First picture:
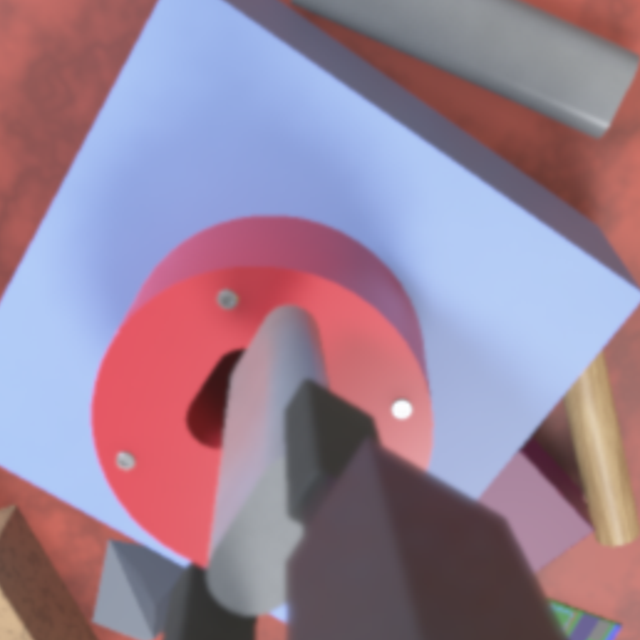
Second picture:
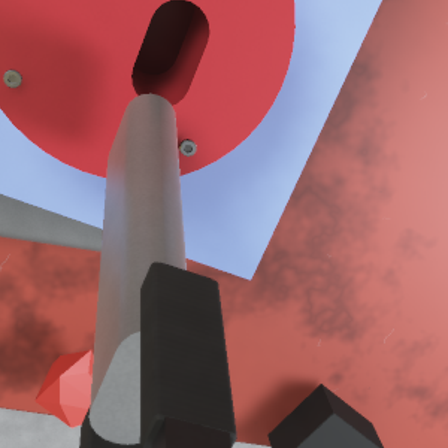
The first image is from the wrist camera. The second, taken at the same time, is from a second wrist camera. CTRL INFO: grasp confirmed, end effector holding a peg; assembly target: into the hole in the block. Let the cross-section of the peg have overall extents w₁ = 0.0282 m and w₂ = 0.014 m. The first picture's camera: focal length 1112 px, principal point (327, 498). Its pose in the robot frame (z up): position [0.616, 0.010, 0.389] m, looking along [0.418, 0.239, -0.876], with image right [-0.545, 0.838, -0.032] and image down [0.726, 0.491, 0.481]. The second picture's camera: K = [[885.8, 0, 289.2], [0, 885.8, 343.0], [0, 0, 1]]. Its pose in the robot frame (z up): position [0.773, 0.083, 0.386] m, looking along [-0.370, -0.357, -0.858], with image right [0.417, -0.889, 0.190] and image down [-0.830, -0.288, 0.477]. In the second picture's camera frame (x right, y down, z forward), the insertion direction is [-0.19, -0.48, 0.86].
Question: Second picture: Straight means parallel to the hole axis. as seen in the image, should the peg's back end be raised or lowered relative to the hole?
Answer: it should be raised.
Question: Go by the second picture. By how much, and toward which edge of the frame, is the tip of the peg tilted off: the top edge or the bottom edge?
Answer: 8.2° toward the top edge
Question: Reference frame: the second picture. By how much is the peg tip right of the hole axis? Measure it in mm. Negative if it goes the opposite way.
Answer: -11
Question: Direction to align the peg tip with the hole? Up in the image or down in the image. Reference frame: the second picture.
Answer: Up
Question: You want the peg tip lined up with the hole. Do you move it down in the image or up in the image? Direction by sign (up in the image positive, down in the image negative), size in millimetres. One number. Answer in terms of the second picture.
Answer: +20
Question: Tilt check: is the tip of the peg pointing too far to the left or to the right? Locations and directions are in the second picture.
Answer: right
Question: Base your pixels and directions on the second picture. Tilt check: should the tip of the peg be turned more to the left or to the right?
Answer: left
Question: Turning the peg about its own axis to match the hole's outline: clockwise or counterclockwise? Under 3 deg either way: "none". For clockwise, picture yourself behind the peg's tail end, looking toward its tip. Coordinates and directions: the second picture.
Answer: none
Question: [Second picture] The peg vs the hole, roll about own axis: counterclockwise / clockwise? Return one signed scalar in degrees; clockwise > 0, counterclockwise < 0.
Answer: -1.1
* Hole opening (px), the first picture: (231, 400)
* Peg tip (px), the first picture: (275, 359)
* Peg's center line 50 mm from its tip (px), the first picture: (276, 420)
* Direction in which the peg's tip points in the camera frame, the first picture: [-0.05, -0.36, 0.93]
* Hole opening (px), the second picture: (170, 54)
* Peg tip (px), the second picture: (141, 140)
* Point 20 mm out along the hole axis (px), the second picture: (176, 69)
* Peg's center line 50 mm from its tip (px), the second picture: (141, 230)
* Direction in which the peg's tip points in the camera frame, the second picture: [-0.13, -0.60, 0.79]
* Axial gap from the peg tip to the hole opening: 16 mm
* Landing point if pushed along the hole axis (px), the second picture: (138, 125)
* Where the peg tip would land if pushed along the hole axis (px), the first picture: (280, 334)
